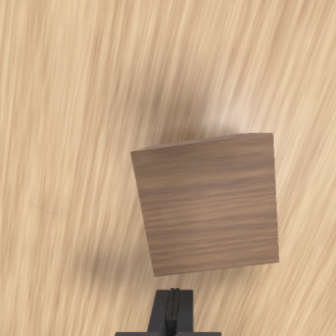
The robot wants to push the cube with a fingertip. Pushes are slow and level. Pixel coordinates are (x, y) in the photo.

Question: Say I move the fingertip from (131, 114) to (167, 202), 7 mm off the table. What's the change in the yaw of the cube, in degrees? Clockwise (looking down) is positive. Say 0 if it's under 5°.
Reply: -41
